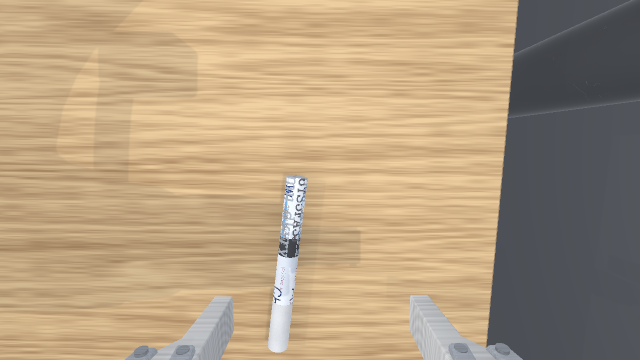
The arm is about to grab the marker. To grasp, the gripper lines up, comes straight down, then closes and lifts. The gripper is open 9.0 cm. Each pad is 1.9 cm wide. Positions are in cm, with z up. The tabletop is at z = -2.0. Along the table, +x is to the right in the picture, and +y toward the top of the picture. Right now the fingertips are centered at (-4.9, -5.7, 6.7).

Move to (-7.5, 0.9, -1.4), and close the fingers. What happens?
It's held firmly, and lifts cleanly.

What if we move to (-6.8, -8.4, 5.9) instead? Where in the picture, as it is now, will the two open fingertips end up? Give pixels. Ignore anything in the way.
(205, 349) and (368, 348)

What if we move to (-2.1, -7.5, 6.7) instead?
(289, 346) and (462, 344)

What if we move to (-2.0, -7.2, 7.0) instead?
(290, 344) and (467, 342)

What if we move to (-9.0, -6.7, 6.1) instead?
(161, 324) and (328, 322)

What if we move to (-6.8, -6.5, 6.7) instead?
(198, 328) and (373, 327)

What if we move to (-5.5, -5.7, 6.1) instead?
(226, 306) and (395, 305)

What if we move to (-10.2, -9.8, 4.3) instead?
(161, 352) and (308, 351)

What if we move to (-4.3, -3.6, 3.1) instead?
(259, 249) and (403, 248)
